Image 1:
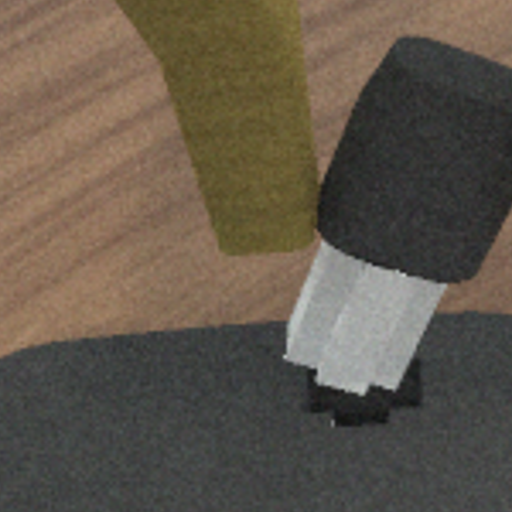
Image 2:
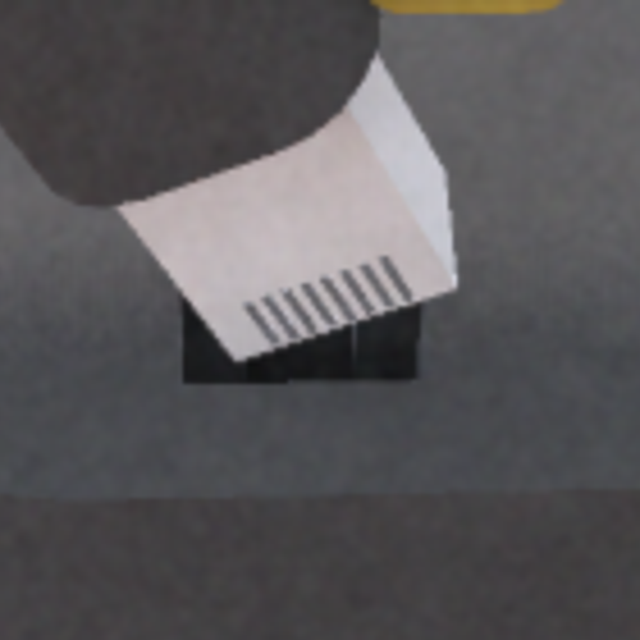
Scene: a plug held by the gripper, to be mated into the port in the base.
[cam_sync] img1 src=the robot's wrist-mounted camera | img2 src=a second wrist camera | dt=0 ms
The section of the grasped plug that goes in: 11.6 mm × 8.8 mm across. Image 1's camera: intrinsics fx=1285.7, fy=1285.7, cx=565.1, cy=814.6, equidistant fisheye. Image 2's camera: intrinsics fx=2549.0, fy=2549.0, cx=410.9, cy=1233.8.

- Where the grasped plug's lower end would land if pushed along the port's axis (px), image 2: [340, 330]
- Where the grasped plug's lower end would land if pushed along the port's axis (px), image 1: [344, 384]
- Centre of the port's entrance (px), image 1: [361, 384]
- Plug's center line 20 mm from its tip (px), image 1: [414, 197]
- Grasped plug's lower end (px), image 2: [341, 270]
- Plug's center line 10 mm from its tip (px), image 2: [254, 140]
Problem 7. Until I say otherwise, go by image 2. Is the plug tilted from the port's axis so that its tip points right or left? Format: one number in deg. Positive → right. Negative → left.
+23.8
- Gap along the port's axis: 3.8 mm
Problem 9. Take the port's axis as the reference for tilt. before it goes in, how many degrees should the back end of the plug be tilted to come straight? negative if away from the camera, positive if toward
-10.1°
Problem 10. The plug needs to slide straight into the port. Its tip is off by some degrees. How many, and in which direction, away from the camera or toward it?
10.1 degrees, away from the camera.
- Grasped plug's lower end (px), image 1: [341, 357]
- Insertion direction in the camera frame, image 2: [-0.04, 0.43, 0.90]
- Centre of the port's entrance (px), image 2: [304, 327]
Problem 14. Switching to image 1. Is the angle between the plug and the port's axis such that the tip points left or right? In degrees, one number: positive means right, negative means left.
-25.2
